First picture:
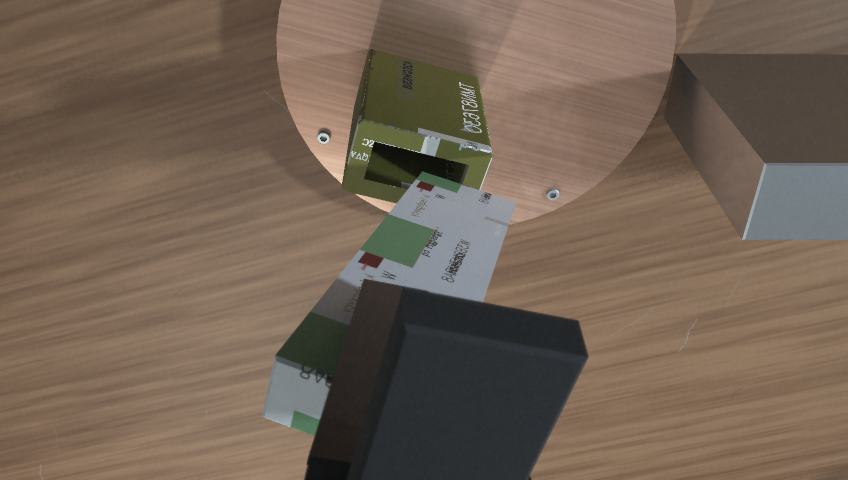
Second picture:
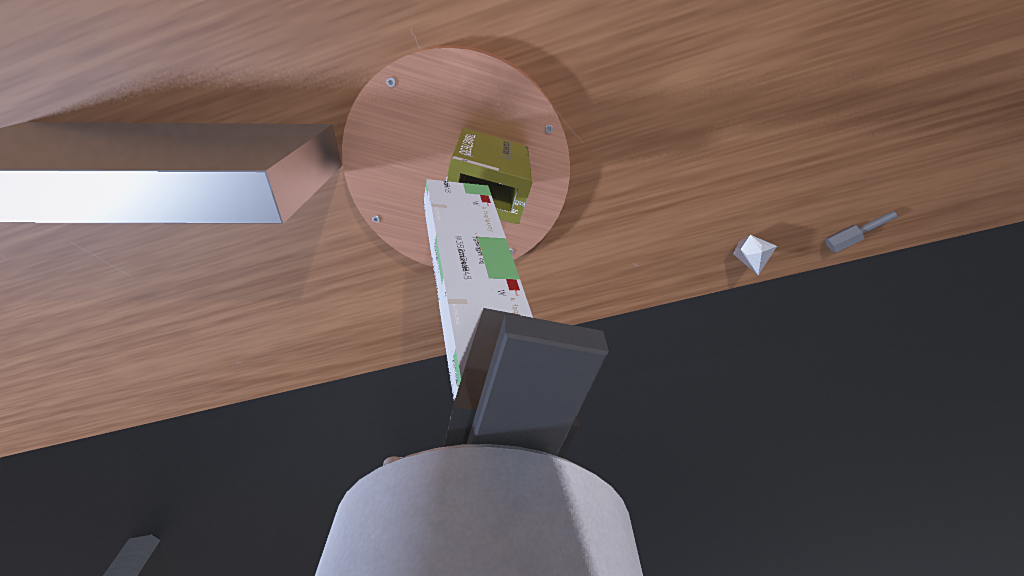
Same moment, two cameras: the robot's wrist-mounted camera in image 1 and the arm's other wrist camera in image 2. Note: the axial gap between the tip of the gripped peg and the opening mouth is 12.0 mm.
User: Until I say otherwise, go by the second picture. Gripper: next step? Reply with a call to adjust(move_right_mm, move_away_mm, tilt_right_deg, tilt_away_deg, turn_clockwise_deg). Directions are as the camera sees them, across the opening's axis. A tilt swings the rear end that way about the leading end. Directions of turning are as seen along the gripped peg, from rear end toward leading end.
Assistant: adjust(14.9, 1.2, -16, -9, 2)
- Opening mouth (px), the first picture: [416, 172]
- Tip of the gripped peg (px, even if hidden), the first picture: [463, 205]
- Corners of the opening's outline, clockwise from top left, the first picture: [374, 141], [469, 165], [456, 201], [363, 179]
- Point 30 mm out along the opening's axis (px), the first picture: [416, 224]
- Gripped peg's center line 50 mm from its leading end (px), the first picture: [429, 269]
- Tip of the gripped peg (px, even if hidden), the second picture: [455, 193]
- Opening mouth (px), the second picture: [486, 193]
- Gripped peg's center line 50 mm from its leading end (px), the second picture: [472, 263]
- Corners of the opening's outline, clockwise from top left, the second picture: [460, 173], [518, 188], [511, 212], [454, 197]
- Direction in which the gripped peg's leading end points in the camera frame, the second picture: [-0.23, -0.71, 0.66]
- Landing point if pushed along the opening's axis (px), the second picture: [458, 184]
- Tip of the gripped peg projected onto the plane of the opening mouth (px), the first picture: [461, 185]
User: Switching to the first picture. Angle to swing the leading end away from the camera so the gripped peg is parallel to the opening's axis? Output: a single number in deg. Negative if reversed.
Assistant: -14
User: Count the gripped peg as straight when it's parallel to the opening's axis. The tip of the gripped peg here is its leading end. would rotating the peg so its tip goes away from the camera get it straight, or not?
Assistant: no
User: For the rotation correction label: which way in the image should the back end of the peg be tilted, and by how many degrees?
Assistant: Right, 12°
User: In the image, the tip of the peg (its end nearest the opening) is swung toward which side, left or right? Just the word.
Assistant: right
